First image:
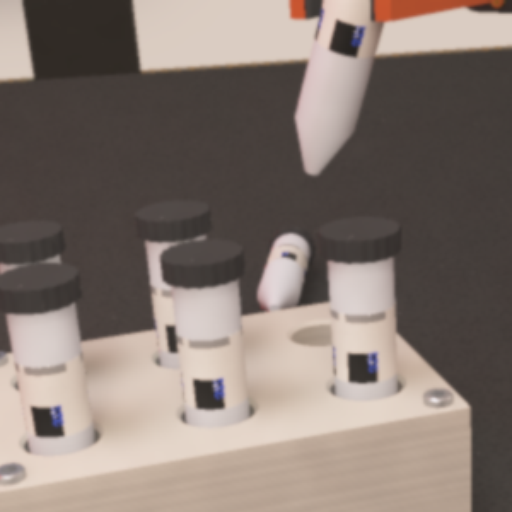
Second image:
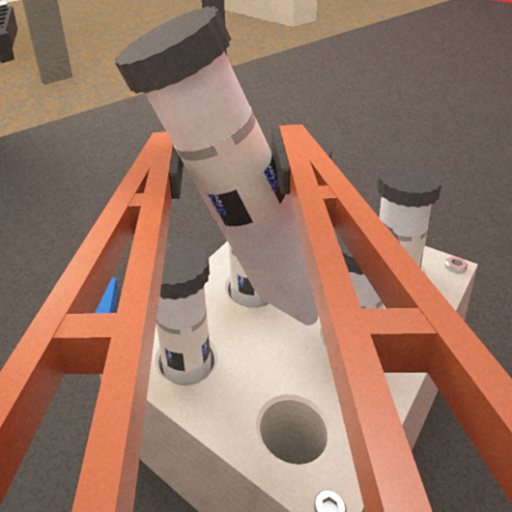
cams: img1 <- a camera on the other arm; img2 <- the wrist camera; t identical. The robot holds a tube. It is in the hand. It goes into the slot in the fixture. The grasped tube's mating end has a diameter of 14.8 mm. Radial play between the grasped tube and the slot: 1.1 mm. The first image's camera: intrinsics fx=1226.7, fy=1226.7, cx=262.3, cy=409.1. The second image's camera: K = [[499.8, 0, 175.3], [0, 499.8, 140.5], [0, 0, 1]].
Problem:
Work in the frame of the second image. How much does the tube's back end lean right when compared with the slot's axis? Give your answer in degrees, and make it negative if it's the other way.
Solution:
-21
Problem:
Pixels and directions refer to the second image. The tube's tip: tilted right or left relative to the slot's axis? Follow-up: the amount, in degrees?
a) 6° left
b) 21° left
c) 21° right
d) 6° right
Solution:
c
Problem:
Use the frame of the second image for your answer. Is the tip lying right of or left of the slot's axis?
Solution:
Right
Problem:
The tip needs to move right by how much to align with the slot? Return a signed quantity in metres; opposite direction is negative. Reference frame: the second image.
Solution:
-0.0029
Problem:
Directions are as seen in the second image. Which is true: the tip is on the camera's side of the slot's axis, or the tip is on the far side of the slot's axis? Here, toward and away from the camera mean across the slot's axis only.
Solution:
Camera's side
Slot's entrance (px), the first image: [322, 332]
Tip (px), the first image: [312, 171]
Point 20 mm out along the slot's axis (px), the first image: [318, 259]
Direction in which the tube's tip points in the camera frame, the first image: [-0.21, 0.77, 0.60]
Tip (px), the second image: [309, 318]
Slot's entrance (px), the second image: [293, 428]
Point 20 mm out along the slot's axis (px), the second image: [294, 376]
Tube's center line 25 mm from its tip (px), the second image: [266, 232]
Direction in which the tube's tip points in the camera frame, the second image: [0.44, 0.80, 0.39]
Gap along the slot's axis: 0.0421 m
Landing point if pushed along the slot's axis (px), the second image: [304, 438]
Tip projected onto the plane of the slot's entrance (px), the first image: [321, 327]
